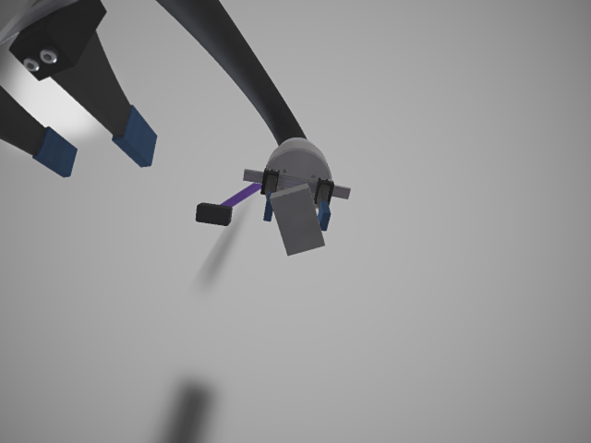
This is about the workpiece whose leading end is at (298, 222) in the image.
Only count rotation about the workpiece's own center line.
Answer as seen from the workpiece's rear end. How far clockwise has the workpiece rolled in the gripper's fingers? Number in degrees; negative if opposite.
27

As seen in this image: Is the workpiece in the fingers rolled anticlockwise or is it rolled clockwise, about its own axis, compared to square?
anticlockwise

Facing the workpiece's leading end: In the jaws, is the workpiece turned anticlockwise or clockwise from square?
anticlockwise

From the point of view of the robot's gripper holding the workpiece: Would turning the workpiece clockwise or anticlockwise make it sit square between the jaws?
anticlockwise
